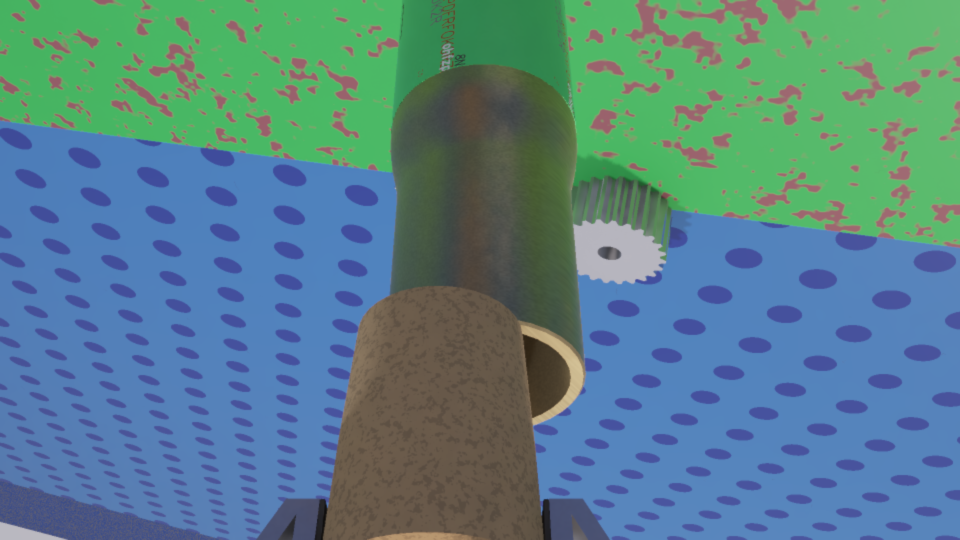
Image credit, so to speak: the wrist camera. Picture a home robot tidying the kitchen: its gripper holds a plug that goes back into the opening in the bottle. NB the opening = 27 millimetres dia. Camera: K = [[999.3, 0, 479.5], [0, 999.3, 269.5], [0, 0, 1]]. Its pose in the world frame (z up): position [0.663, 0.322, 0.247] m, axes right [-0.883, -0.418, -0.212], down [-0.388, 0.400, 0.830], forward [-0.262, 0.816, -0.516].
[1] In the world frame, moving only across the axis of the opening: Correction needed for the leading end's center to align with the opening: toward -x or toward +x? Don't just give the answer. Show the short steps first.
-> Move to the right ≈ 6.8 mm, along [-0.89, -0.40, -0.21]
Move further from the camera ≈ 12.5 mm, along [-0.43, 0.89, 0.15]
x: 6.8 × -0.89 + 12.5 × -0.43 = -11.4 mm
So: -x

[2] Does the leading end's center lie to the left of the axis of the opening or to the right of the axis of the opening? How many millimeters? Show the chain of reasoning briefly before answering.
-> Leading end at (440, 338), opening at (484, 381)
Gap along the axis ≈ 1.0 mm
Pushed straight in, it lands at (440, 332)
Its miss has a component of 44.8 px to the left
Scale that way ≈ 6.58 px/mm
Offset = 44.8 / 6.58 = 6.8 mm
So: Left, 6.8 mm

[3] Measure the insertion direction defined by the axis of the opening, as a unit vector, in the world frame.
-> [0.13, 0.23, -0.97]

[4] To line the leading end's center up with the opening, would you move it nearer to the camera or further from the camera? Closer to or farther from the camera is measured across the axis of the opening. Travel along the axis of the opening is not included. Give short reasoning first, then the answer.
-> Leading end at (440, 338), opening at (484, 381)
Gap along the axis ≈ 1.0 mm
Pushed straight in, it lands at (440, 332)
Its miss has a component of 48.0 px nearer to the camera
Scale that way ≈ 3.84 px/mm
Offset = 48.0 / 3.84 = 12.5 mm
So: Further

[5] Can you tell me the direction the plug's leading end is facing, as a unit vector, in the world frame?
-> [0.13, 0.23, -0.97]

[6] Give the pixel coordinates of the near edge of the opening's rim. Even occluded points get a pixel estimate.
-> (486, 329)

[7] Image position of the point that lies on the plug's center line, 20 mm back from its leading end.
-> (436, 458)

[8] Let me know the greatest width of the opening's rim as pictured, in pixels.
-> 172 px

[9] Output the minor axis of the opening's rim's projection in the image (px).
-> 97 px

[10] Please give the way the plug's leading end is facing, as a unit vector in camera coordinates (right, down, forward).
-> [0.00, -0.76, 0.65]

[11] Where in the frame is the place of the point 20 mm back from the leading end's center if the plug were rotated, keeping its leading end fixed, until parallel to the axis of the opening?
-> (436, 458)

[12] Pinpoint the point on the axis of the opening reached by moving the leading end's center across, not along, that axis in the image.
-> (484, 386)
